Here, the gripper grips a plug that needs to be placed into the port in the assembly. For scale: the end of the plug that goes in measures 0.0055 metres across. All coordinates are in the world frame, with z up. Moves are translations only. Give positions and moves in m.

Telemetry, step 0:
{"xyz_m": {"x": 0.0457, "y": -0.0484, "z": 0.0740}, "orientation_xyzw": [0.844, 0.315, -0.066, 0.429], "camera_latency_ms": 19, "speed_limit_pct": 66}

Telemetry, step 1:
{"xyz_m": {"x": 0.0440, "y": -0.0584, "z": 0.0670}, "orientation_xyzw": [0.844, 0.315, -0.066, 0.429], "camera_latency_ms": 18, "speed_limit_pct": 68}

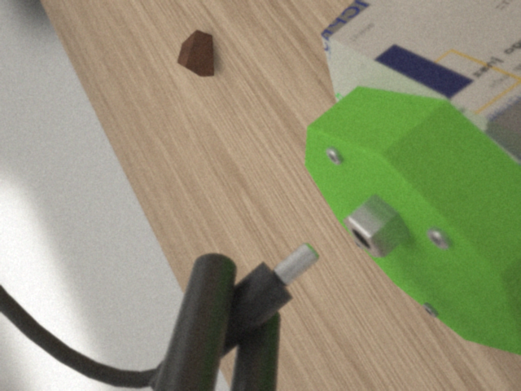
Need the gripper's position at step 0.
{"x": 0.0457, "y": -0.0484, "z": 0.0740}

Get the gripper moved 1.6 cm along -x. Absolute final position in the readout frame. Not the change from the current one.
{"x": 0.0280, "y": -0.0584, "z": 0.0670}
